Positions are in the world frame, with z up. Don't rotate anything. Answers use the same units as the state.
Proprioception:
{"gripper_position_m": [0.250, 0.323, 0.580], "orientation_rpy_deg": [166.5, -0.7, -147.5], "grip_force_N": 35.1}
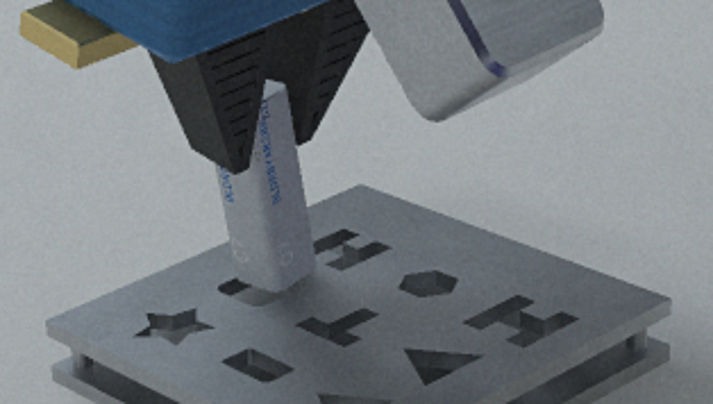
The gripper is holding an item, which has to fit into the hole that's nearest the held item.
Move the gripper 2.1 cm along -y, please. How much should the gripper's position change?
[0.000, -0.021, 0.000]
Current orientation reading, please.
[166.5, -0.7, -147.5]
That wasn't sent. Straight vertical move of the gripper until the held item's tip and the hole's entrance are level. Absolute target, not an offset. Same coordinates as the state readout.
[0.250, 0.323, 0.579]
